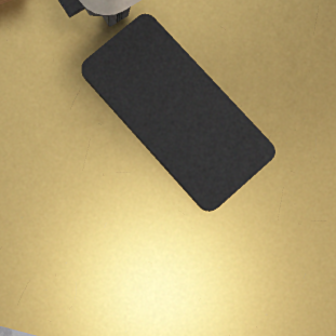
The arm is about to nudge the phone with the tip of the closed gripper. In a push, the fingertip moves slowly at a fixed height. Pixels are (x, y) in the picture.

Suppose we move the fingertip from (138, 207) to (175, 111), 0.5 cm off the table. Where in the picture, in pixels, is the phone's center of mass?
(176, 110)

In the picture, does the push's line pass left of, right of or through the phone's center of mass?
Through it

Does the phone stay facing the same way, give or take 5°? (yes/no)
yes
